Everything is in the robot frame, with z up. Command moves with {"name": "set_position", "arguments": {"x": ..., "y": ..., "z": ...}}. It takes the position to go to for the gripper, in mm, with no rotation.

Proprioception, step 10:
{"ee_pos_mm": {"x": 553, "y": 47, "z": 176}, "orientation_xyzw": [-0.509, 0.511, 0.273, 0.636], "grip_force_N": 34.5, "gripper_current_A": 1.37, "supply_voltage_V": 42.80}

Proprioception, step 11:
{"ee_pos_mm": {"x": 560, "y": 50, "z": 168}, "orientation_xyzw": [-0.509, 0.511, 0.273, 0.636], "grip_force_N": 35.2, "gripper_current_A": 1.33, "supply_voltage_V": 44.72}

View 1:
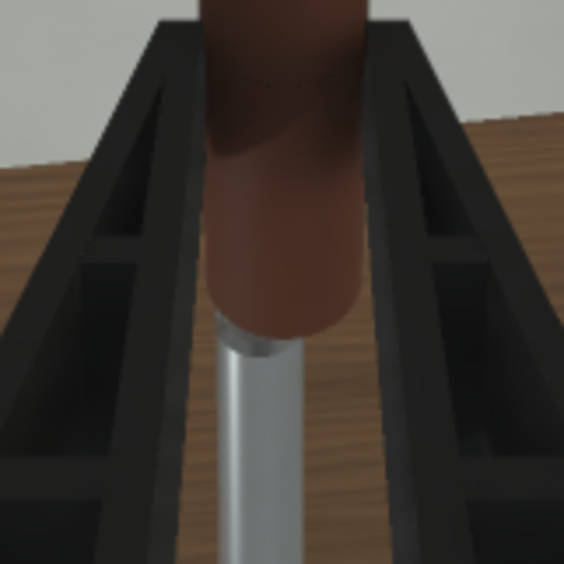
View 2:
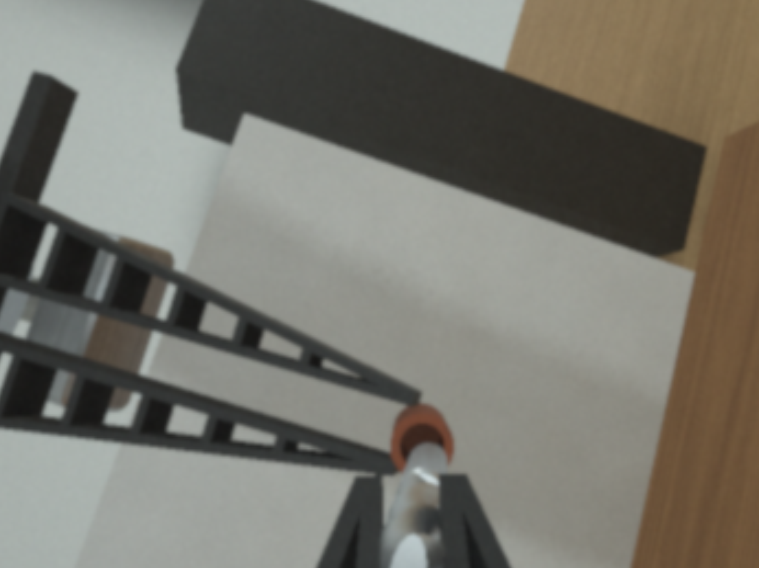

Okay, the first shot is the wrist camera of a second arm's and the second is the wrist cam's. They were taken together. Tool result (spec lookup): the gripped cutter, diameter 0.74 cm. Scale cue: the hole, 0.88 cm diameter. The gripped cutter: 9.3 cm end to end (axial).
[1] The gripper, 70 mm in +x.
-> {"name": "set_position", "arguments": {"x": 630, "y": 50, "z": 168}}
